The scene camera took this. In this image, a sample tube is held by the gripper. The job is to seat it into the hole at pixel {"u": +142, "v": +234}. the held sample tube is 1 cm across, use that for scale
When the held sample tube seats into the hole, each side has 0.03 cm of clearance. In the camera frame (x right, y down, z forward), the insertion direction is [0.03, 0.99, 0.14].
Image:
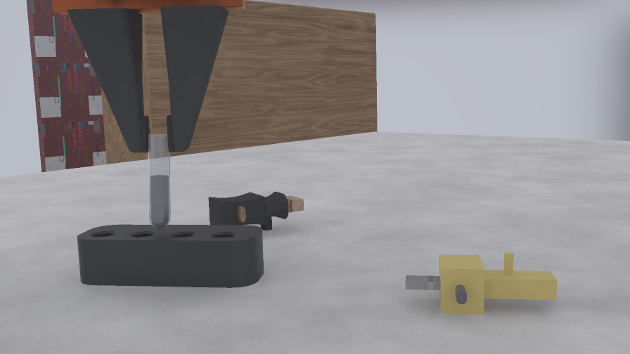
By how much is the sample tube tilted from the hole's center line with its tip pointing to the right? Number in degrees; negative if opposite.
-3

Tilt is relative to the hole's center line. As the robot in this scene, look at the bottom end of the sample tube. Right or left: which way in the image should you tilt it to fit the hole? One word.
right

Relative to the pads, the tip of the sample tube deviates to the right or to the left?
Left
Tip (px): [160, 229]
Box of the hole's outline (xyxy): [131, 231, 154, 236]
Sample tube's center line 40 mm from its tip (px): [159, 146]
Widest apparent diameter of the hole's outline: 23 px
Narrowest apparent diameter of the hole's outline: 5 px
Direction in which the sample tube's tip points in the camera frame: [-0.02, 0.99, 0.13]
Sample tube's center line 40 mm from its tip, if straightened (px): [154, 146]
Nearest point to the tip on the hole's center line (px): [142, 230]
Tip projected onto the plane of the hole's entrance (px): [160, 233]
